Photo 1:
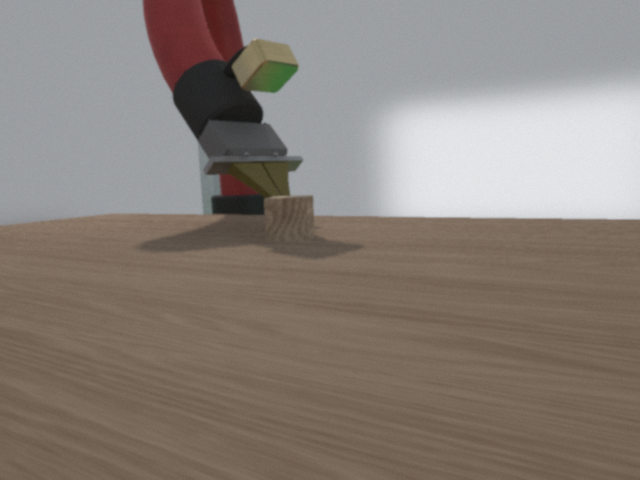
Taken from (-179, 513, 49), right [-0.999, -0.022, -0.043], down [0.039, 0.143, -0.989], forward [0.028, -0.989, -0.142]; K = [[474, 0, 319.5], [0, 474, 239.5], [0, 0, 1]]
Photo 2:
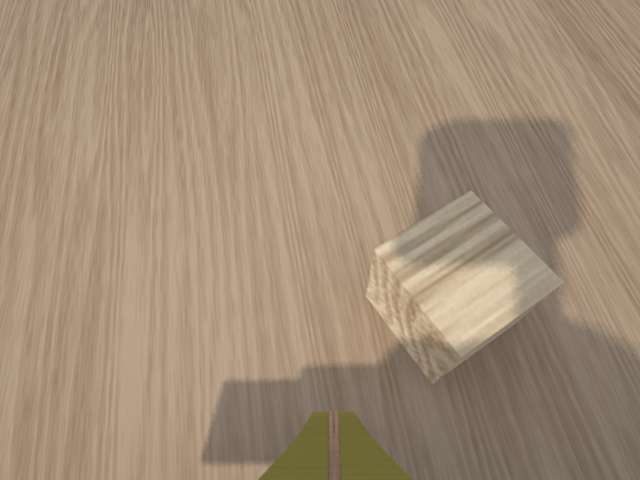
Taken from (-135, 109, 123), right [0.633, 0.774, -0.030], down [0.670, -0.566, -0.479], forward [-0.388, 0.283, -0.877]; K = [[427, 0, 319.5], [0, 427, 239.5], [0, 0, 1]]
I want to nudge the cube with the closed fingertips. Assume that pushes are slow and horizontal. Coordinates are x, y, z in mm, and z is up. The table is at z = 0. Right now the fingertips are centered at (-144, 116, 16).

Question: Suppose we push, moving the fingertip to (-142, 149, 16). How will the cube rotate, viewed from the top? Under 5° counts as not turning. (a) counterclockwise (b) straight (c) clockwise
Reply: a
